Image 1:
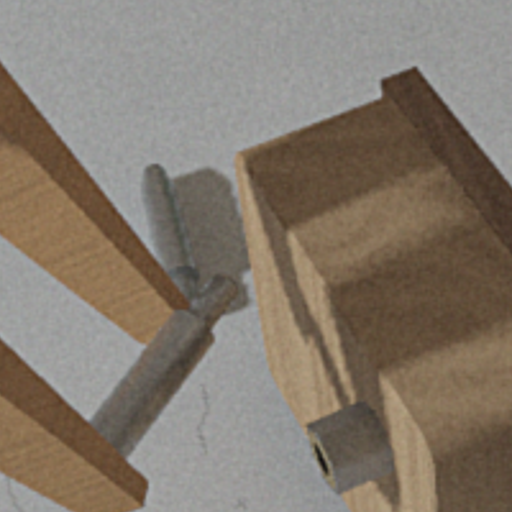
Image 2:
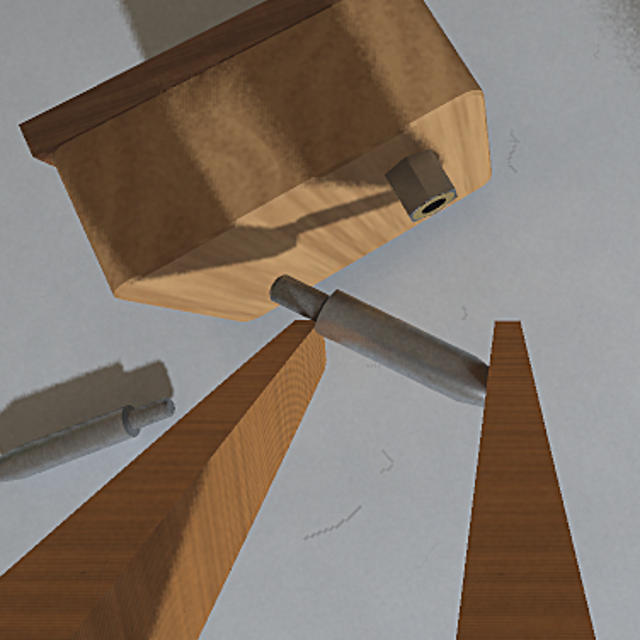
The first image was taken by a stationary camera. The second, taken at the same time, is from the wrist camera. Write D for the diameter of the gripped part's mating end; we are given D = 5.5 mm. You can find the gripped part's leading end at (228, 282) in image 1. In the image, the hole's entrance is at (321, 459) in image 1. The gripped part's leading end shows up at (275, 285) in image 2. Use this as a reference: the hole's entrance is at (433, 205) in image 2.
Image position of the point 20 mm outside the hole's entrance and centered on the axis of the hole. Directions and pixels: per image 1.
(212, 507)
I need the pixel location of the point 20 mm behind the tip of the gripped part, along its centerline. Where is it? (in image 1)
(163, 366)
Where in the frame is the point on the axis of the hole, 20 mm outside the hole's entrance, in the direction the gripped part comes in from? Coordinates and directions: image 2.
(481, 284)
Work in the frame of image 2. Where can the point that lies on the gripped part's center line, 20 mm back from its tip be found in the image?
(369, 331)
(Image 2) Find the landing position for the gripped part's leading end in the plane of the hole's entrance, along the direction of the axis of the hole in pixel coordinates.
(272, 280)
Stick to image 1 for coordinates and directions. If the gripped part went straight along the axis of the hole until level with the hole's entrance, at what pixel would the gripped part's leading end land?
(234, 279)
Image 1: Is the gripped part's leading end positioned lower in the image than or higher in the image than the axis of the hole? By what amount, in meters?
0.034 m higher
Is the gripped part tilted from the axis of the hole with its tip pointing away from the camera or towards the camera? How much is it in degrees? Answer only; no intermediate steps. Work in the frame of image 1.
18° away
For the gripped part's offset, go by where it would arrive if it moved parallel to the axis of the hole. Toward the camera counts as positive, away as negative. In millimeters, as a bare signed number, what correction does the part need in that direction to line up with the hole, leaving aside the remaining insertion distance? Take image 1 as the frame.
11
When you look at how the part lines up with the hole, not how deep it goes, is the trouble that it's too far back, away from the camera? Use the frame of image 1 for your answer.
Yes
